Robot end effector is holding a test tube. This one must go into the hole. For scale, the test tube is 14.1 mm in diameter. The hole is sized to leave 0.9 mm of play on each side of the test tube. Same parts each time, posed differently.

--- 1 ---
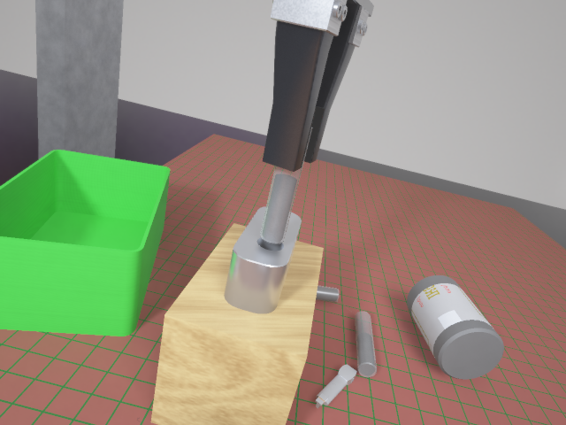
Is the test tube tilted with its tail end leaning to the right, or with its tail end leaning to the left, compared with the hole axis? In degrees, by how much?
0.0°
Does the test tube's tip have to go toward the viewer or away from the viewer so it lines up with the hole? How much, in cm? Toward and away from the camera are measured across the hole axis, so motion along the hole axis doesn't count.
0.0 cm
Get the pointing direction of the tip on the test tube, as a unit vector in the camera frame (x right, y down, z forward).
[-0.22, 0.90, 0.38]

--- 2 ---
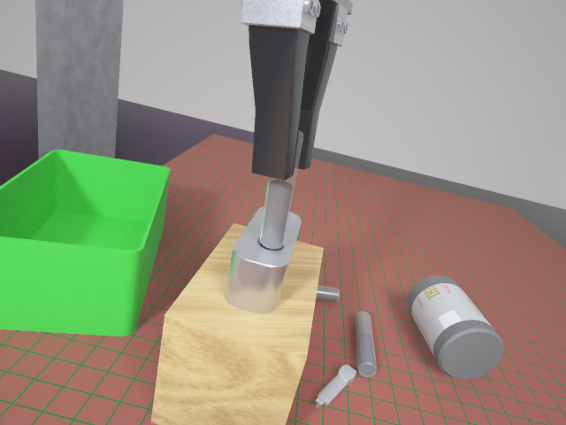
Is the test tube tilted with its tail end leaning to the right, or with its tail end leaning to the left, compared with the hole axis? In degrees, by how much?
Left, 3.7°
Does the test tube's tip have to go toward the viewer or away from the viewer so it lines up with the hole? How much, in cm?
0.0 cm
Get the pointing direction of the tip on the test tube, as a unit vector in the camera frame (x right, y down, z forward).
[-0.14, 0.84, 0.52]
